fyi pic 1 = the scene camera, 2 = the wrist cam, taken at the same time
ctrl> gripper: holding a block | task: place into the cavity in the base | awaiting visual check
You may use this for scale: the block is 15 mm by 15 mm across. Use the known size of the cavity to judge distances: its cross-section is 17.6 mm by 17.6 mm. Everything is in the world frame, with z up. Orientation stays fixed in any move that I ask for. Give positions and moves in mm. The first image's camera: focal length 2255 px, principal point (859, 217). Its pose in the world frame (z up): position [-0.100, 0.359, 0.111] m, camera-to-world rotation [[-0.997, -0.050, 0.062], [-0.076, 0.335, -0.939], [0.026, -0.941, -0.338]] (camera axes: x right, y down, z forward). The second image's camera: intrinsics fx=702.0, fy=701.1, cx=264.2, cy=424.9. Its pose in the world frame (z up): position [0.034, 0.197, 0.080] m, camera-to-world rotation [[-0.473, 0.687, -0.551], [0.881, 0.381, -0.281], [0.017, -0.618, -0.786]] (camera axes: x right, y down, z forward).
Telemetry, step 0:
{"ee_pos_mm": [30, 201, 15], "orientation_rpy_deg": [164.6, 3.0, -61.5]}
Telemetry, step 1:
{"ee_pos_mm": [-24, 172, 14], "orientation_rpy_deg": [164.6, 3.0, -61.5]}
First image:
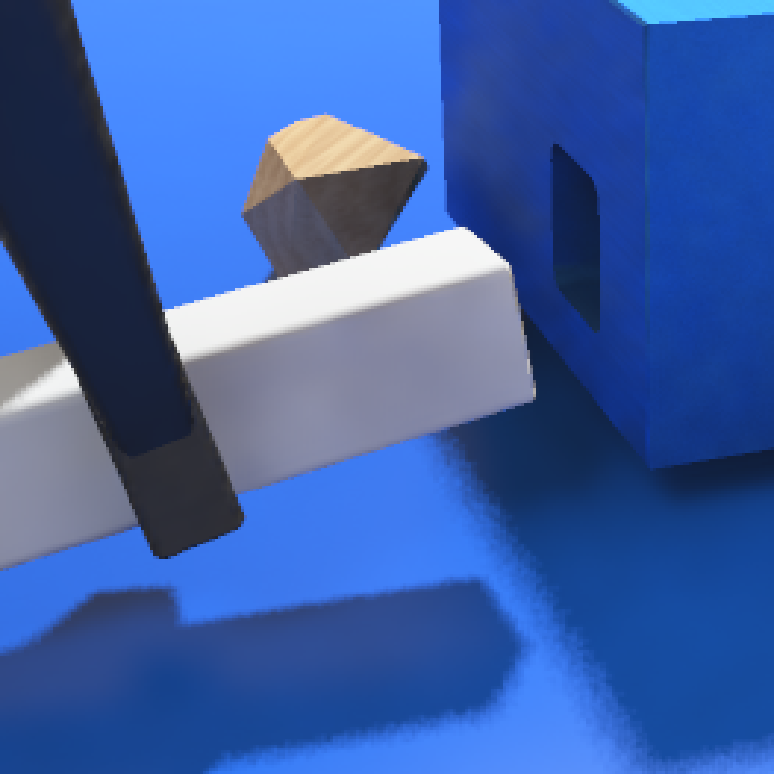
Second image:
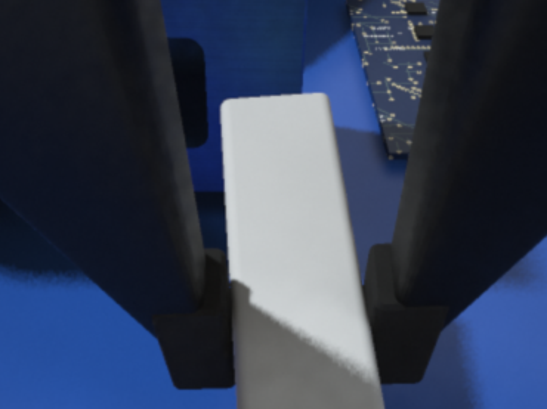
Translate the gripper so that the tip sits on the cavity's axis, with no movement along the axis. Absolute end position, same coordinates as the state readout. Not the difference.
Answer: [-15, 155, 13]

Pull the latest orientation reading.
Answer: [164.6, 3.0, -61.5]
